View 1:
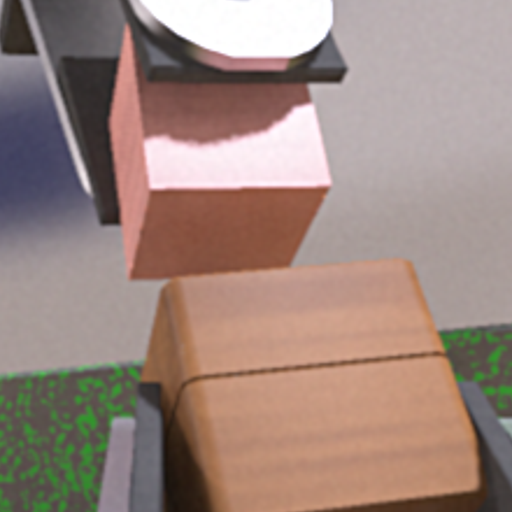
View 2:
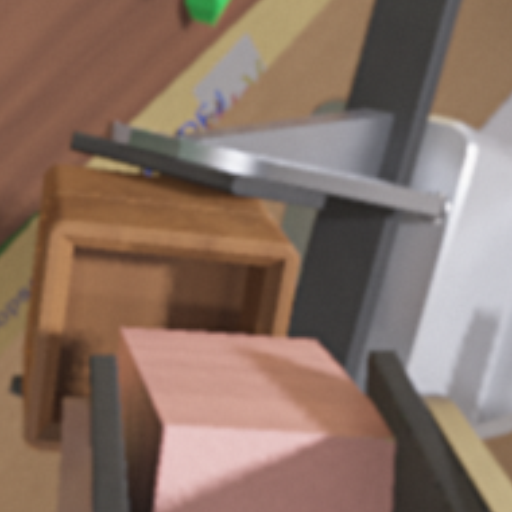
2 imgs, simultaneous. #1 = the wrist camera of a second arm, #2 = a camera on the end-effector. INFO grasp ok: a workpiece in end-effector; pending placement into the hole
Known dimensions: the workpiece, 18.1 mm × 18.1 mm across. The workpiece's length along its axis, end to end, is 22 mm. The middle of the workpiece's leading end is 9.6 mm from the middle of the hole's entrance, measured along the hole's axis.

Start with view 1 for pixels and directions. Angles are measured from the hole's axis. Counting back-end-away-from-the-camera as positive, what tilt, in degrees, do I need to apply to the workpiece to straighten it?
2.6 degrees

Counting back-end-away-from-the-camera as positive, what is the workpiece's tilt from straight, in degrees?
-2.6 degrees

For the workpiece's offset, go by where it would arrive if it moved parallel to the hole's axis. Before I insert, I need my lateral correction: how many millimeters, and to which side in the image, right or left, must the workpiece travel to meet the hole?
1.7 mm, right

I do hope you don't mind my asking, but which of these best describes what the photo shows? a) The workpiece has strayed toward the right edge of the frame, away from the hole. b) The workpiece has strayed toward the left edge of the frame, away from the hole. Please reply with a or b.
b

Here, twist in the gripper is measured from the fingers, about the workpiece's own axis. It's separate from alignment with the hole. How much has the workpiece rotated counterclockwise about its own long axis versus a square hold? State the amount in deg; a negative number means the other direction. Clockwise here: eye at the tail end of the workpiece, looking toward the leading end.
-7.2

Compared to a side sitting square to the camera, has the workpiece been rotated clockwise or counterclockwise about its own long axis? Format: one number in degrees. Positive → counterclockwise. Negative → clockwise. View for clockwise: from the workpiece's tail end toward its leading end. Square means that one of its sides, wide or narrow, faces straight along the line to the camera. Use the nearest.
16.3

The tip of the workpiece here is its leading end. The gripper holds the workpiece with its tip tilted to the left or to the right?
The tip is tilted to the left.

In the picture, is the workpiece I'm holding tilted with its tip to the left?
Yes

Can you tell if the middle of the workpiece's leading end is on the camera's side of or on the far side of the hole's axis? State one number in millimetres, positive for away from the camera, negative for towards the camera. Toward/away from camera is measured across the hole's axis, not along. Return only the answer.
-4.7

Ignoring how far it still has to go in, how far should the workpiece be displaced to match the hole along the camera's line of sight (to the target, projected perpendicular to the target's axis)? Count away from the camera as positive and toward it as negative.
+4.7 mm
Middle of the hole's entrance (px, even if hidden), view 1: x=265, y=332
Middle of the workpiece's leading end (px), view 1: x=223, y=236
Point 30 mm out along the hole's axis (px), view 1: x=207, y=113
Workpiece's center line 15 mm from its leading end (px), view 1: x=204, y=121
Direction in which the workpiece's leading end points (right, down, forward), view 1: [0.10, 0.87, -0.48]
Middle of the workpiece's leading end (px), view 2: x=205, y=426
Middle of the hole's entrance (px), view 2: x=157, y=351
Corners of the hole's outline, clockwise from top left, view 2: x=73, y=249, x=269, y=270, x=238, y=448, x=50, y=429
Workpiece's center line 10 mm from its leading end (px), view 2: x=231, y=473
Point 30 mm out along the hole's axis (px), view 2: x=199, y=504
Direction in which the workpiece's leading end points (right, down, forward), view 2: [-0.07, -0.24, 0.97]
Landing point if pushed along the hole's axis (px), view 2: x=192, y=383
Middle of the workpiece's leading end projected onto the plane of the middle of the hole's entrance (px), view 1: x=243, y=315

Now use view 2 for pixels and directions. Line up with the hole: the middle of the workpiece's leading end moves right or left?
Left

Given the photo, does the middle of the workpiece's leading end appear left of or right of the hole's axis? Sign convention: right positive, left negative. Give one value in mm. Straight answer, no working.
2.4
